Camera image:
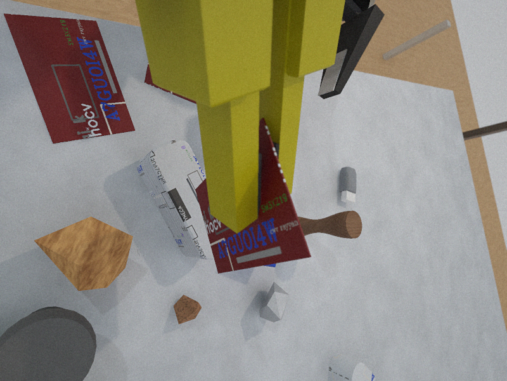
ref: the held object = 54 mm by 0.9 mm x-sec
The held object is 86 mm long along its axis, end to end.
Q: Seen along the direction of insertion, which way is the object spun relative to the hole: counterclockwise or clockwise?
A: It's spun clockwise.
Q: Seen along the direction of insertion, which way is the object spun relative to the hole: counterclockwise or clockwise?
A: It's spun clockwise.
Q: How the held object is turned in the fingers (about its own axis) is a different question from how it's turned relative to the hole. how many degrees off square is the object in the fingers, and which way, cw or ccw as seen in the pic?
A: 19° cw
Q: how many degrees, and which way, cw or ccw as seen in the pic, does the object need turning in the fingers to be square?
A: 19° ccw
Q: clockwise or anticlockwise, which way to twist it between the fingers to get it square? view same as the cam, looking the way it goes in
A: anticlockwise
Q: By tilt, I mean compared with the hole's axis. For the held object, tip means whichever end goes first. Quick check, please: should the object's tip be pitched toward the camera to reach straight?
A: Yes
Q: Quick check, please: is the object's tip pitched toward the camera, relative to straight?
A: No
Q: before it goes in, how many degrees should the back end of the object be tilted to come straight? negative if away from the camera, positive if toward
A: -6°
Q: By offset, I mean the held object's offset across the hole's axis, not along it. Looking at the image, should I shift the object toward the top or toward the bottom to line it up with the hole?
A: Shift it toward the top of the image.
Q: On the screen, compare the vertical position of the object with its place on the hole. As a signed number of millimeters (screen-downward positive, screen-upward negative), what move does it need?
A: -12.1 mm
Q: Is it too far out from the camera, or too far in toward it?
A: Too far in toward the camera, 12.5 mm.
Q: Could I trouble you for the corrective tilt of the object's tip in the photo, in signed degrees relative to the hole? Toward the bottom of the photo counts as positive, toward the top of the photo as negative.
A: -11°
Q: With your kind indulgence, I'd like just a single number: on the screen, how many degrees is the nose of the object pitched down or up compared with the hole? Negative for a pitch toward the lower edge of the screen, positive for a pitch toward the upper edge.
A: -11°
